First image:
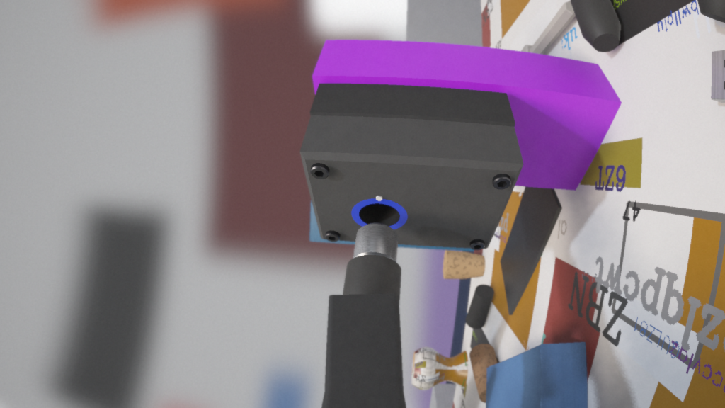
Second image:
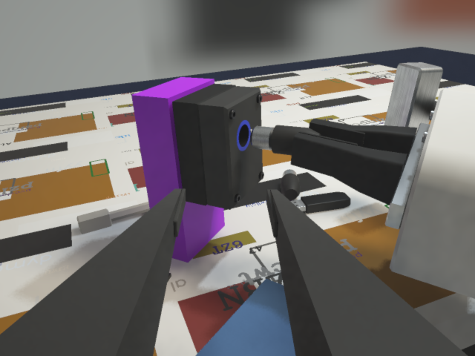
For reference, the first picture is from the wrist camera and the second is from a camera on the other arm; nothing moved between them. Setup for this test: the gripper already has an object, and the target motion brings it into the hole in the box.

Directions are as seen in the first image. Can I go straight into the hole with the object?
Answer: No. Swing the object's back end 3° to the far side, pivoting on its tip. Then slide it straight in.
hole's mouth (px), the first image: [379, 215]
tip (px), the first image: [377, 231]
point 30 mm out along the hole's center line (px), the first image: [370, 301]
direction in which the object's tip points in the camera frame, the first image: [0.11, -0.76, 0.64]
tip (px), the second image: [253, 136]
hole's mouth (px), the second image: [243, 135]
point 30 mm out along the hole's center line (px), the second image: [291, 141]
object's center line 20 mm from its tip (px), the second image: [285, 140]
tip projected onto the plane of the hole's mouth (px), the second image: [243, 135]
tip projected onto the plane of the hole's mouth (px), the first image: [379, 216]
